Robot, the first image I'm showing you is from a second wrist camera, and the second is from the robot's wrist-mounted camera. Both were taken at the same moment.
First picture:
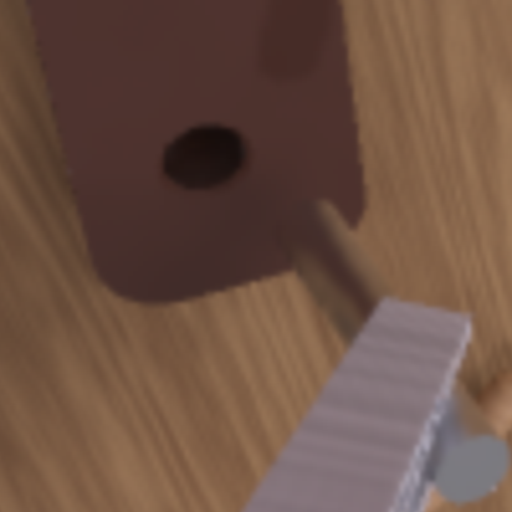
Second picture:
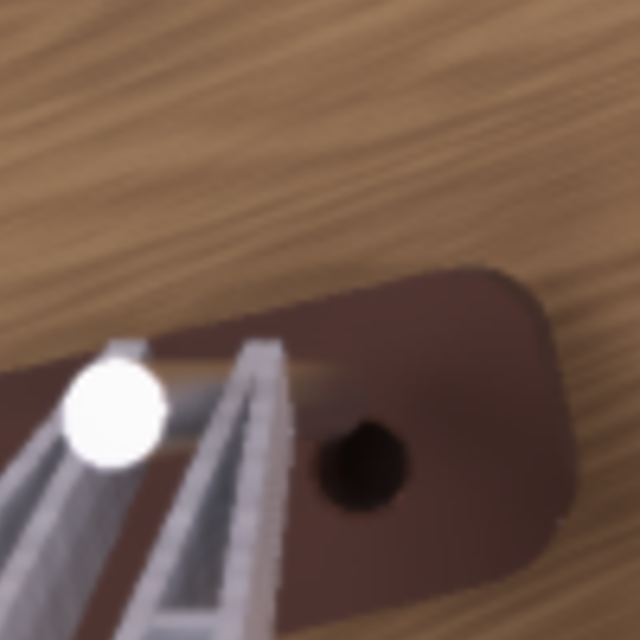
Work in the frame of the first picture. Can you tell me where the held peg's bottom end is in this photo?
[307, 227]
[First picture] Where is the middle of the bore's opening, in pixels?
[205, 161]
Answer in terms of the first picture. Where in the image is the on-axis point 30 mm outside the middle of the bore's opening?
[268, 336]
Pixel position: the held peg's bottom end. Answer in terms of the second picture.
[329, 399]
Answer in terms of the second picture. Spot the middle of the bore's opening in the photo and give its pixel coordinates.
[360, 467]
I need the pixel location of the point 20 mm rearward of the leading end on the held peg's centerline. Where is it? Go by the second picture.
[247, 404]
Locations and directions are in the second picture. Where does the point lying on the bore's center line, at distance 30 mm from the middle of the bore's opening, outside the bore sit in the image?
[293, 511]
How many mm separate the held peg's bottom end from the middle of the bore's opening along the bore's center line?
13.9 mm
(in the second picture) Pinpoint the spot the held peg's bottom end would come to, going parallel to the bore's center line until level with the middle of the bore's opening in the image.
[358, 386]
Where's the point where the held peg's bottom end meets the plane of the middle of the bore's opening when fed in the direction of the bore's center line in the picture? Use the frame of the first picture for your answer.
[276, 153]
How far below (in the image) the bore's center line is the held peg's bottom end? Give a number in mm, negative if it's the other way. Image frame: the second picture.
-7.4
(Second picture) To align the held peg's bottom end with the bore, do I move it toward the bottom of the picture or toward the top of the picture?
down
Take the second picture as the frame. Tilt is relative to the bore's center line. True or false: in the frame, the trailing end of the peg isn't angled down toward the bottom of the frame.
True
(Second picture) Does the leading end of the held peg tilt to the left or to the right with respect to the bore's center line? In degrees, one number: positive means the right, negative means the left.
7.8
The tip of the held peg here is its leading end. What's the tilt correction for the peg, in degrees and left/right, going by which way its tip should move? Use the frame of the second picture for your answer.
7.8° left
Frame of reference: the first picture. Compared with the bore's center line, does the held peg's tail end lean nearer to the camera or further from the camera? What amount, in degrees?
6.0° nearer
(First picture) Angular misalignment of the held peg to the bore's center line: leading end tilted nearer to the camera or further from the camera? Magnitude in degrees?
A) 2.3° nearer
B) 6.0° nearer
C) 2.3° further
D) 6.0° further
D
